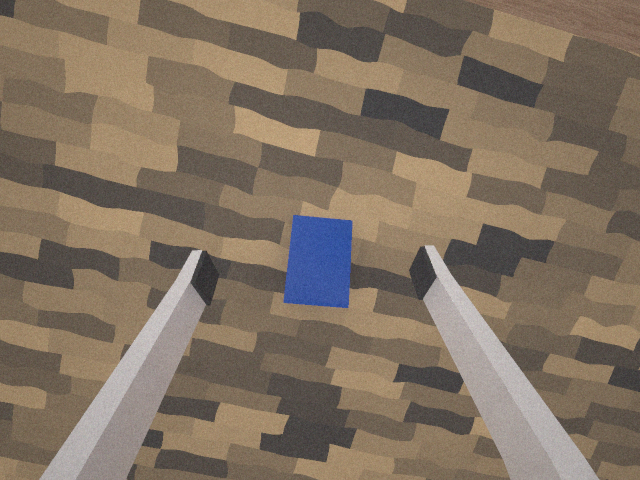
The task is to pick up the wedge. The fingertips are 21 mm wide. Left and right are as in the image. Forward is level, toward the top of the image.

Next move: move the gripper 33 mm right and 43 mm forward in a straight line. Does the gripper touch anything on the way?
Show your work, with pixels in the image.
Path of the gripper's tip: (314, 260) to (380, 174)
Height above the table: 26 mm to 26 mm
Nothing is in the way.
Answer: No.
